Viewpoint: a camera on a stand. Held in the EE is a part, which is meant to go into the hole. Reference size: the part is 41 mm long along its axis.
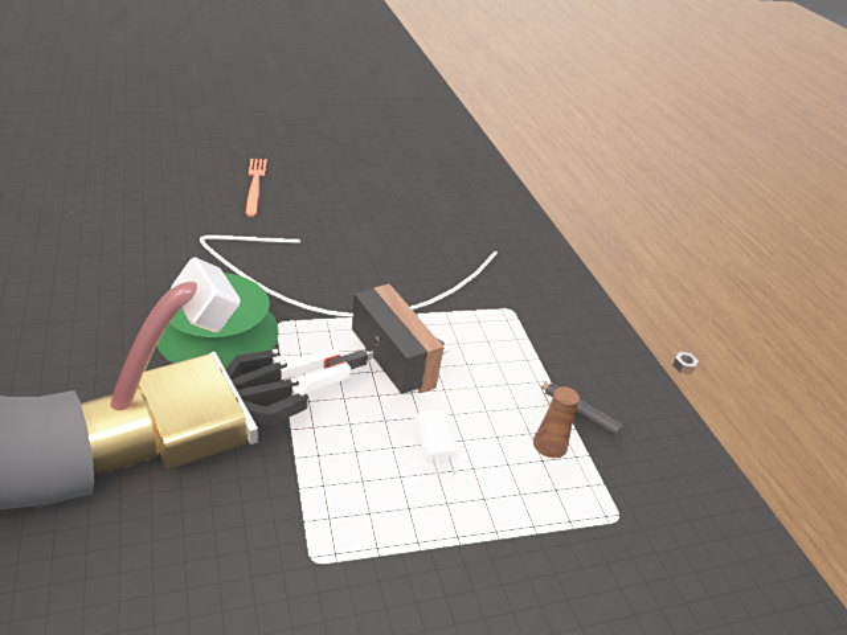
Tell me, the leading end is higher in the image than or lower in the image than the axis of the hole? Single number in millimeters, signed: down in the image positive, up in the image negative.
11
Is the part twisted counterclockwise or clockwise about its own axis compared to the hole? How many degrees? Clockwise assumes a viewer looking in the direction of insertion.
Can't tell exactly from this view: somewhere between 34° clockwise and 28° counterclockwise. A closer look or another angle would help.
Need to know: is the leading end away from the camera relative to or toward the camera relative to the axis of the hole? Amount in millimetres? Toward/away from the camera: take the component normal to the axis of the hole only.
Unclear from this view: somewhere between 15 mm toward and 3 mm toward. A closer look or another angle would help.
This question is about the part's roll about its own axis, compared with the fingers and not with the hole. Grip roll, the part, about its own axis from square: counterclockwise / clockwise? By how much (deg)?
Unclear from this view: somewhere between 29° clockwise and 34° counterclockwise. I'd look again from closer, or from another side.
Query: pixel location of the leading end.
(372, 354)
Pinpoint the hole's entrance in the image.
(377, 340)
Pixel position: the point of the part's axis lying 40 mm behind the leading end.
(329, 367)
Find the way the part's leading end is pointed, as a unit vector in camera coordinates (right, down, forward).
[0.85, -0.24, 0.47]
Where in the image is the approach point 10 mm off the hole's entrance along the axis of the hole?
(366, 343)
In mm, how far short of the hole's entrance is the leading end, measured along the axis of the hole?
12 mm
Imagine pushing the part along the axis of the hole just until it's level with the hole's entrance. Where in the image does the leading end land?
(385, 351)
